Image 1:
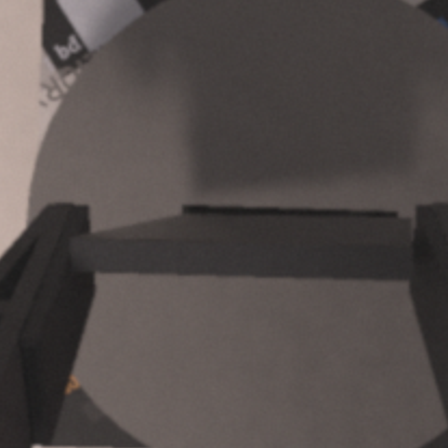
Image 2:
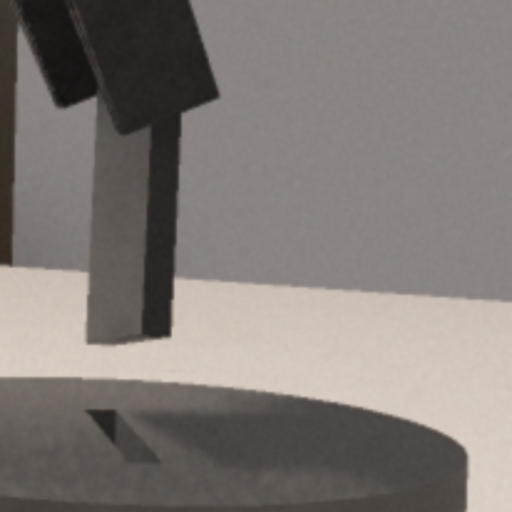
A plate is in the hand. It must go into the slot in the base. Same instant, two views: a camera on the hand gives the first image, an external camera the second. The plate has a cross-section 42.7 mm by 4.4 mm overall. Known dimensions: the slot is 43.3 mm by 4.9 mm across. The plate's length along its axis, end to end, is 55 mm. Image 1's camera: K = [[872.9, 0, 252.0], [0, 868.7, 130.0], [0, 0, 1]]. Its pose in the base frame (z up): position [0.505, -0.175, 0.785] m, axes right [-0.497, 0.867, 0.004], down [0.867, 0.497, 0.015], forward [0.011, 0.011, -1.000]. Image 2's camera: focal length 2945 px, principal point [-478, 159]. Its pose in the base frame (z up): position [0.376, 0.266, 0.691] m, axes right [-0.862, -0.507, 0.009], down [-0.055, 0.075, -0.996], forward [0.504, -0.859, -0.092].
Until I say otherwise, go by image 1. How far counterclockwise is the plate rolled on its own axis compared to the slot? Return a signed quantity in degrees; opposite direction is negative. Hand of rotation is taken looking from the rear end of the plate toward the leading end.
+2

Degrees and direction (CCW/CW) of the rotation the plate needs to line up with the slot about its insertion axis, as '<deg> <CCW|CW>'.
2 CW

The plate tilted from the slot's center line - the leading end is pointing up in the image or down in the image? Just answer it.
Down

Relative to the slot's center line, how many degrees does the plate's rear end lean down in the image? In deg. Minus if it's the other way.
-3

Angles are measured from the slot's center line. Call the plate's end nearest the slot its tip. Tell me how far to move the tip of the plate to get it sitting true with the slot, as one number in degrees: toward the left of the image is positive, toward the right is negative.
10°

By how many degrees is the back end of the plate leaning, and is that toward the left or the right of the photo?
10°, toward the left.
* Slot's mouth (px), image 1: [289, 219]
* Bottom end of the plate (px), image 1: [293, 227]
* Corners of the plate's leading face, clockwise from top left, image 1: [181, 214], [411, 217], [411, 241], [180, 237]
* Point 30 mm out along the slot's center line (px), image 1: [298, 240]
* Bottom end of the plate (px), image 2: [126, 341]
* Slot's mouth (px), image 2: [122, 435]
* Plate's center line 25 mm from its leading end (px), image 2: [134, 174]
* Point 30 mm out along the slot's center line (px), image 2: [127, 236]
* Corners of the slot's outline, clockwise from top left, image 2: [84, 409], [115, 410], [163, 463], [129, 462]
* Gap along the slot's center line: 14.2 mm
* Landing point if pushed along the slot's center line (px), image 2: [123, 435]
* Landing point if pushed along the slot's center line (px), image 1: [290, 218]

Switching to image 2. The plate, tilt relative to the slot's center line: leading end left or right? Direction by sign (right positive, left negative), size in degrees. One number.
-1
